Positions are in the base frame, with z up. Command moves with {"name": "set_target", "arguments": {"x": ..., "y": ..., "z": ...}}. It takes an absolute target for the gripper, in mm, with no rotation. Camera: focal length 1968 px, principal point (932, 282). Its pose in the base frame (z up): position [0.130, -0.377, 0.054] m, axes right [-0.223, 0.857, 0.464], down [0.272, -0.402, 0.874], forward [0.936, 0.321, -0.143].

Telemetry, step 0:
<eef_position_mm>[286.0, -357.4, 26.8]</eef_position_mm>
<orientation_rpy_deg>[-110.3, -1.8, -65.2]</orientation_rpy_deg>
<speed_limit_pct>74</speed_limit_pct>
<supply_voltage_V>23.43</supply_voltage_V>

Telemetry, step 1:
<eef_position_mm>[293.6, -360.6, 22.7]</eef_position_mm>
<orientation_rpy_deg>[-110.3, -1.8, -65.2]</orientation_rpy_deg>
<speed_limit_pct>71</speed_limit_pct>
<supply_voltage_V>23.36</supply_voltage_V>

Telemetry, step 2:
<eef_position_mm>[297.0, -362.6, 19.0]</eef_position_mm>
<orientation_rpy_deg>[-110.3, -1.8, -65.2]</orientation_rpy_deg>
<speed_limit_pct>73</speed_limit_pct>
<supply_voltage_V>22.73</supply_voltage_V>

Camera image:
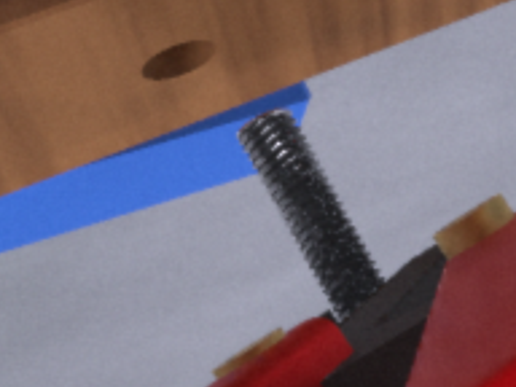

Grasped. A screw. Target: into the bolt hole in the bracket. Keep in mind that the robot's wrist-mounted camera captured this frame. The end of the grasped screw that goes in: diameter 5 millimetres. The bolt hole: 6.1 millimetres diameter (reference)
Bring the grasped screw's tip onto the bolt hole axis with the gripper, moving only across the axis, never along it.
{"name": "set_target", "arguments": {"x": 291.4, "y": -366.7, "z": 19.0}}
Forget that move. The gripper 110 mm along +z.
{"name": "set_target", "arguments": {"x": 297.0, "y": -362.6, "z": 129.0}}
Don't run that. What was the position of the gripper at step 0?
[286.0, -357.4, 26.8]
